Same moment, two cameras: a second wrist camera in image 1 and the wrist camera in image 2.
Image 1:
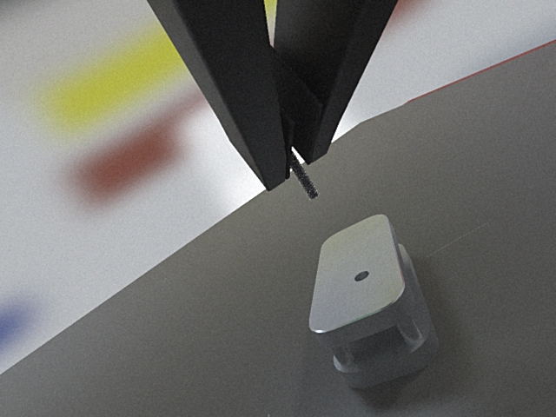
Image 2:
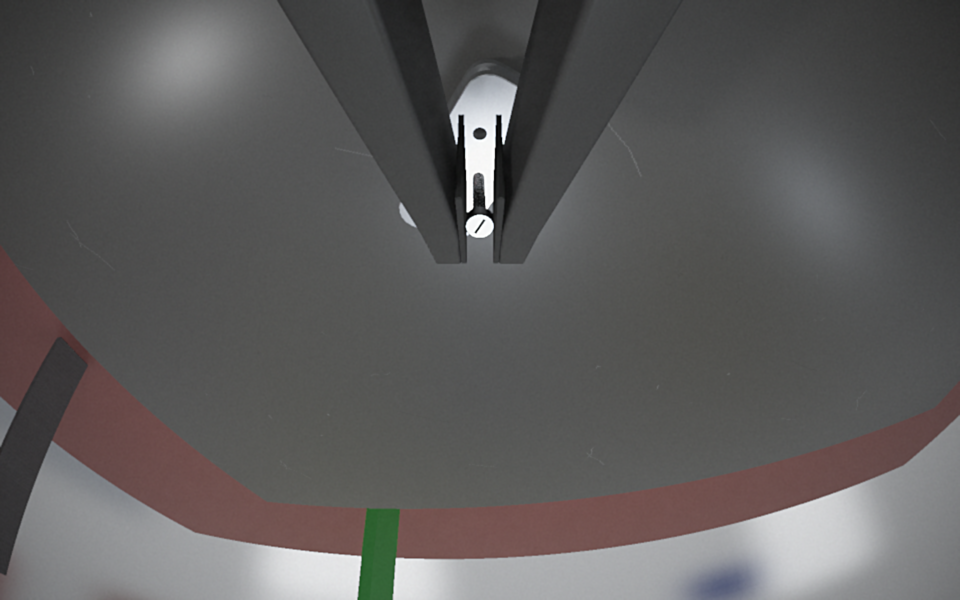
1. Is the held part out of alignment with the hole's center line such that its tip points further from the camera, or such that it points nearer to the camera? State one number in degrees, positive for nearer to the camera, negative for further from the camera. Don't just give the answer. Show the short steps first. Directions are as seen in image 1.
If it were straight, the held part would be seen about 77° from end-on
It's seen about 75° from end-on
Its rear end leans 77 - 75 = 2° nearer to the camera, so its tip points further from the camera
Final answer: -2
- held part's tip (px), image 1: (314, 197)
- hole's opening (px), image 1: (361, 276)
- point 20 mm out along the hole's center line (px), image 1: (332, 228)
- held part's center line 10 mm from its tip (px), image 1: (299, 171)
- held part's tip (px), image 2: (478, 177)
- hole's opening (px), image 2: (479, 133)
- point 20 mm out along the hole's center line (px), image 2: (479, 157)
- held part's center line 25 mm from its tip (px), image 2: (479, 221)
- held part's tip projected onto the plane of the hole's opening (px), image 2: (478, 135)
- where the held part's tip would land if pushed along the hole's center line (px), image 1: (361, 275)

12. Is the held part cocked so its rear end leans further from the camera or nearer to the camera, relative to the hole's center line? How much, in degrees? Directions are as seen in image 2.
nearer, 2 degrees

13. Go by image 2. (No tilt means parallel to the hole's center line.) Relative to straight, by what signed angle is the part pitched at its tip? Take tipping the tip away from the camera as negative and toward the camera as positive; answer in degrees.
-2°

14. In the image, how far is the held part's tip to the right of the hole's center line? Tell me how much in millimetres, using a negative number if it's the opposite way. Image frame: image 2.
-0.4
